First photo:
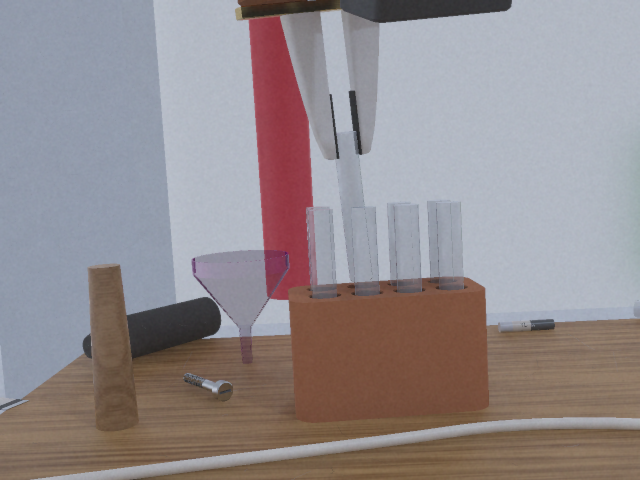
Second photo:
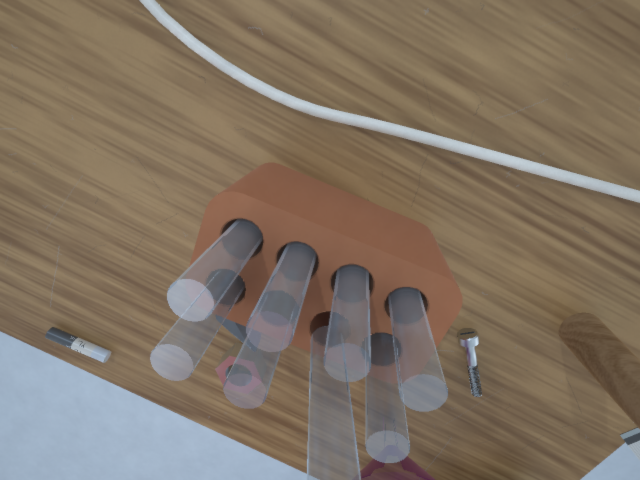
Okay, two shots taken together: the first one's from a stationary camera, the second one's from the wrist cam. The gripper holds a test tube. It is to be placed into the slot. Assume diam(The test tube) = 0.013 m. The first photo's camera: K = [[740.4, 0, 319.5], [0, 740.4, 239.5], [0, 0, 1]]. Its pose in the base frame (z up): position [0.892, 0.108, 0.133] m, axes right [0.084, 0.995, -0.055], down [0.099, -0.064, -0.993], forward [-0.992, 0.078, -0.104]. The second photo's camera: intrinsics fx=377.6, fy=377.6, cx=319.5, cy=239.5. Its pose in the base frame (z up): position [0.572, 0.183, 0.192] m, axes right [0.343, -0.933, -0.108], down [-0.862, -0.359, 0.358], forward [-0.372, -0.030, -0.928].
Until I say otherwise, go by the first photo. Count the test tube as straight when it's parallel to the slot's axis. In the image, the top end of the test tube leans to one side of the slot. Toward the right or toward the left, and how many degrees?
Toward the left, 4°
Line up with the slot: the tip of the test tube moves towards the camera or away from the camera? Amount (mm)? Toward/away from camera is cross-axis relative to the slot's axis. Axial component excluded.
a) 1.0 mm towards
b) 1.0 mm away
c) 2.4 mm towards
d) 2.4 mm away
c
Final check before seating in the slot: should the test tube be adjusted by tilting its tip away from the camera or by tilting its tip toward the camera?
It should be adjusted by tilting its tip 7° toward the camera.
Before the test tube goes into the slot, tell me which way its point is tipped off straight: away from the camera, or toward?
Away
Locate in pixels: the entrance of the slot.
(362, 285)
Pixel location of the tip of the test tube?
(361, 279)
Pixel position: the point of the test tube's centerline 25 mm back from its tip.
(356, 236)
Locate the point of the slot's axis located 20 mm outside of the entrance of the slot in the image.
(360, 250)
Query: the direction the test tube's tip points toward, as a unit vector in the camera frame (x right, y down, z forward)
[0.12, 0.97, 0.23]
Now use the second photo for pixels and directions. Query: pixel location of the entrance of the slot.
(329, 329)
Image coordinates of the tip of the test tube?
(326, 339)
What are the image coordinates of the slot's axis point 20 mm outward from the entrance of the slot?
(325, 362)
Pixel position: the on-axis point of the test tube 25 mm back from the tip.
(328, 379)
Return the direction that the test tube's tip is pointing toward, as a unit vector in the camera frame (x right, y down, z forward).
[-0.01, -0.28, 0.96]
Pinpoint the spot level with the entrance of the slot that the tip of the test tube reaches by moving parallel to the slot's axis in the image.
(327, 334)
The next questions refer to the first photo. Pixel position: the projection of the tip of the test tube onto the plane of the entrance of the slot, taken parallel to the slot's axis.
(361, 285)
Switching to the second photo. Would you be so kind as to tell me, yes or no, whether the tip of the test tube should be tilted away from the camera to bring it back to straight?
No
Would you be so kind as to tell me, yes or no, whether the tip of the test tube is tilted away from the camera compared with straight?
Yes
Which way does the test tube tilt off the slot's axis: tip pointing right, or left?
Left
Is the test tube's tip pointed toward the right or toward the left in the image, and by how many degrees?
Toward the left, 6°
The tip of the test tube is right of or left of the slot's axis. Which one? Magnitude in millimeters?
0.6 mm left
